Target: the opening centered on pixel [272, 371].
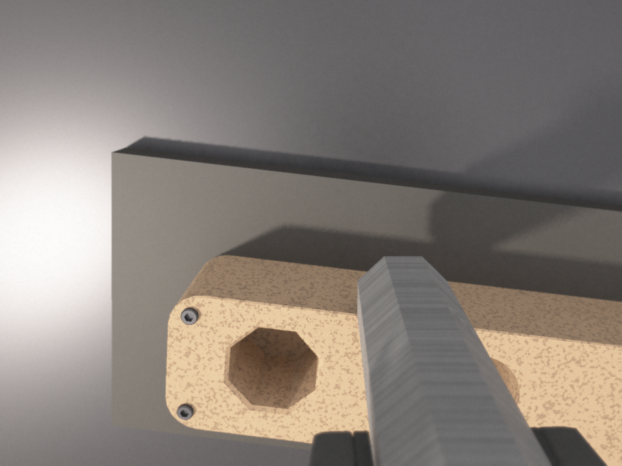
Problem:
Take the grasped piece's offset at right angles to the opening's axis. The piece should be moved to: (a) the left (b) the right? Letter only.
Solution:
a

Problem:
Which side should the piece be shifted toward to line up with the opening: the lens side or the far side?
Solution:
the far side

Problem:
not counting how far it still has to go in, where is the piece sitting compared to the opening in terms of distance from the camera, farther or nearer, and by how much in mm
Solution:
nearer, 21.4 mm

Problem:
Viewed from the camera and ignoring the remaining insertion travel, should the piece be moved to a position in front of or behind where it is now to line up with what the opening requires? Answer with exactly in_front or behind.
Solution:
behind
